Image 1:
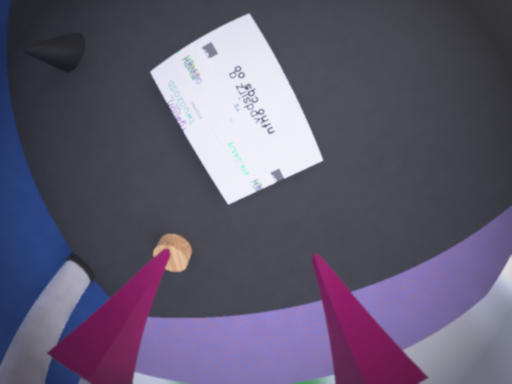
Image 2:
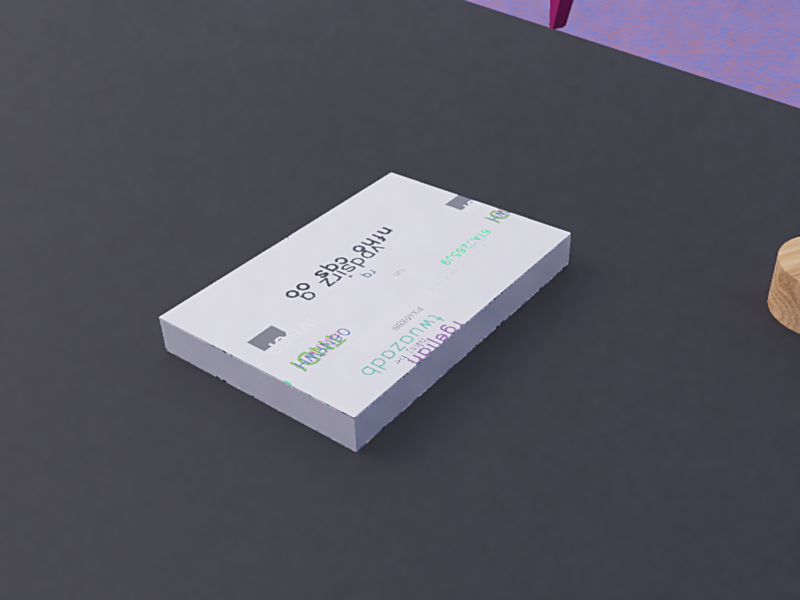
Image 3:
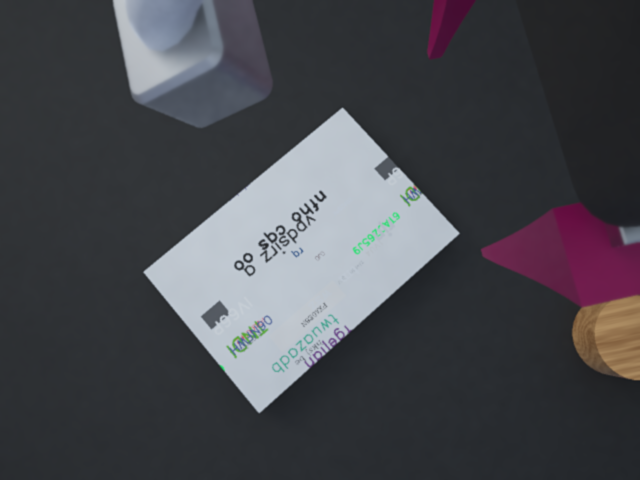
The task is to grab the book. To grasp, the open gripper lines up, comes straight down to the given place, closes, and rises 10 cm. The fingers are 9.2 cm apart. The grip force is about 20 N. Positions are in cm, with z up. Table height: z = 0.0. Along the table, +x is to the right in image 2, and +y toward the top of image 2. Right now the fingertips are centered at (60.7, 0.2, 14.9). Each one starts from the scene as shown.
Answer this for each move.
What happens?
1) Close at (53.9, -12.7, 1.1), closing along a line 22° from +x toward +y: It slips out as the fingers close.
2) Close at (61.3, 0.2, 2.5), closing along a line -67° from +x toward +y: The fingers miss it, and close on air.
